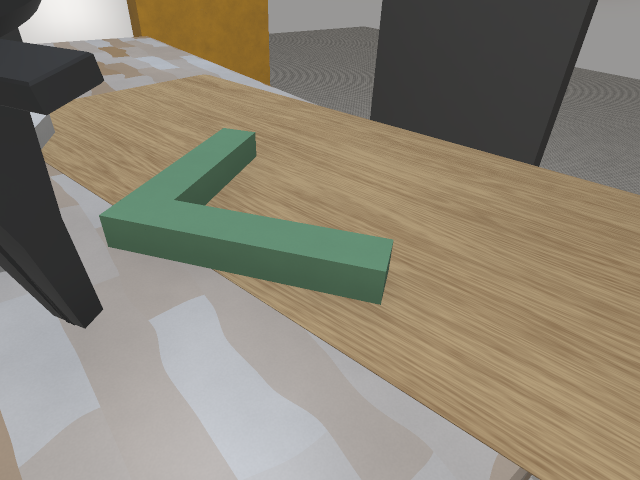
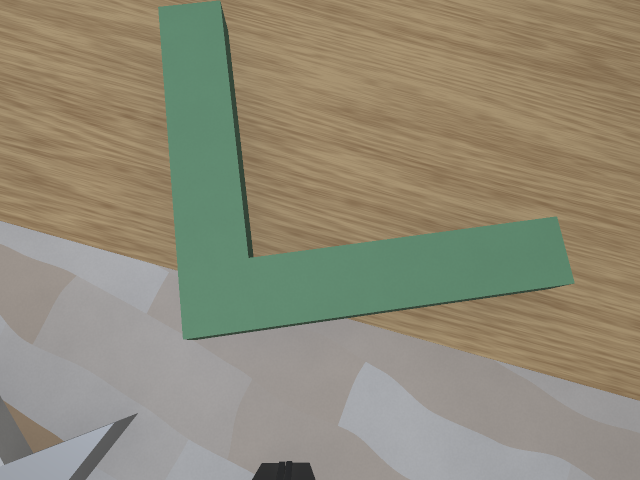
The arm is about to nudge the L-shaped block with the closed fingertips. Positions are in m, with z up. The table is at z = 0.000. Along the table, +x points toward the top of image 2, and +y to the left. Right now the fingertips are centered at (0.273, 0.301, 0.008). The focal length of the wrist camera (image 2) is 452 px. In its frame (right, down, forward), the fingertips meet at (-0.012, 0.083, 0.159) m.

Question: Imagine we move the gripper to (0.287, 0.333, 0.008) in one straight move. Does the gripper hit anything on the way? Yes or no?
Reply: No

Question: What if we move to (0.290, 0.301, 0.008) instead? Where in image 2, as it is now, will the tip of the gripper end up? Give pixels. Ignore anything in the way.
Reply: (287, 422)

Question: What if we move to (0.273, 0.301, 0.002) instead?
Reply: (286, 469)
